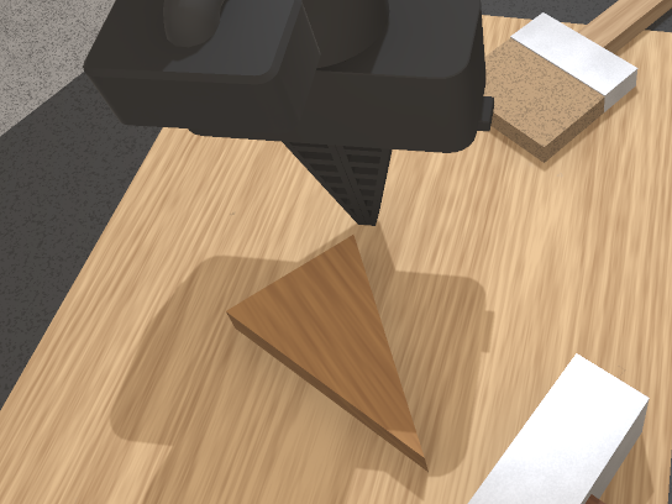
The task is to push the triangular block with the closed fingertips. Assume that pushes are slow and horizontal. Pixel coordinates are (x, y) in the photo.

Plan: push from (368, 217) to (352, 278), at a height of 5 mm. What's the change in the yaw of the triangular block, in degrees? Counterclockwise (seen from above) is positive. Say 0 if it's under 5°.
0
